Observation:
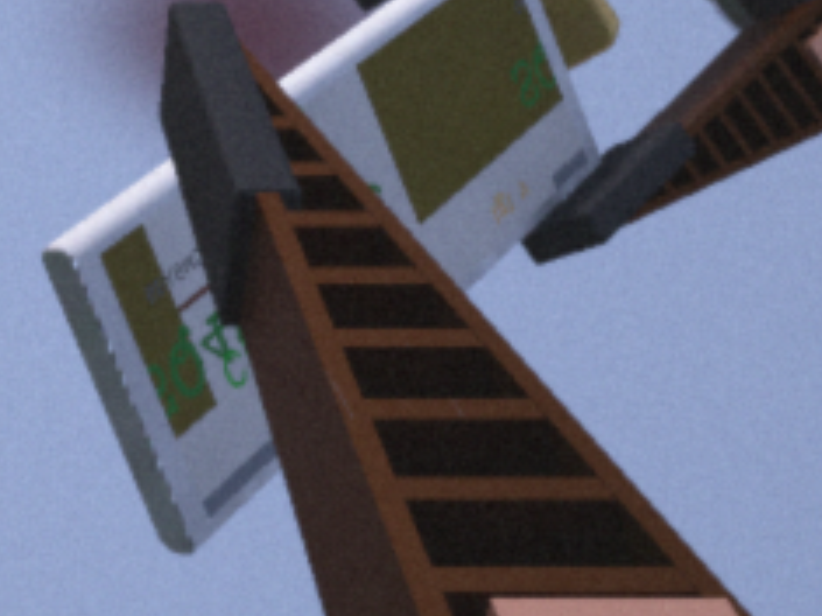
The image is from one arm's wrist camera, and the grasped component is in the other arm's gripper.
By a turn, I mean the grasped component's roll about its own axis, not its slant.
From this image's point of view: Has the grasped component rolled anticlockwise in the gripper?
No
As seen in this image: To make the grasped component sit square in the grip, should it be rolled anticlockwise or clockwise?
Anticlockwise
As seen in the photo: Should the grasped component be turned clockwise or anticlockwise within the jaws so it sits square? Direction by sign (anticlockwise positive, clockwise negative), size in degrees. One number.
16
